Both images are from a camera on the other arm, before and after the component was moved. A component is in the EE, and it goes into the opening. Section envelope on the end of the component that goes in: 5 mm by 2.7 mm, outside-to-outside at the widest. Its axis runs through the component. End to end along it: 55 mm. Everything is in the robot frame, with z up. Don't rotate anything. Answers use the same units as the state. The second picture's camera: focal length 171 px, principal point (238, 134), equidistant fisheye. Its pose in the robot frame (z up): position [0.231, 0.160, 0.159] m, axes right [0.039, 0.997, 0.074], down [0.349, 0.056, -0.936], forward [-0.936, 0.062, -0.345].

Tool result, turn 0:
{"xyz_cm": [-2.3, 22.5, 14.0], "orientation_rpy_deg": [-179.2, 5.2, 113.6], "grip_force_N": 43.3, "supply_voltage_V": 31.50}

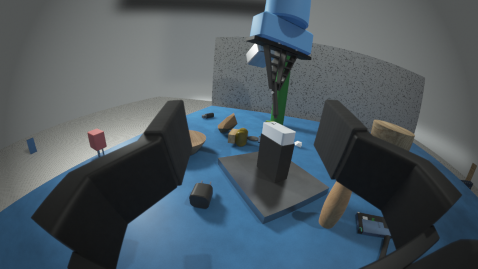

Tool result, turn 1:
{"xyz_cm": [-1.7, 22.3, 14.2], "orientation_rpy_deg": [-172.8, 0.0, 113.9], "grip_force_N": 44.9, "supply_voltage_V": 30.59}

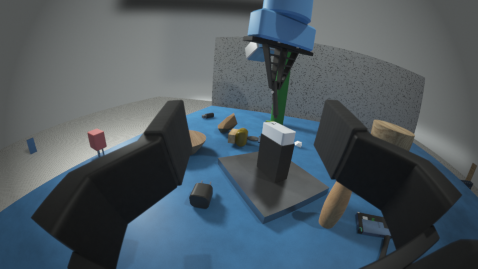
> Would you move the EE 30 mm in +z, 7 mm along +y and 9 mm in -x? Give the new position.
[-2.6, 23.0, 17.2]
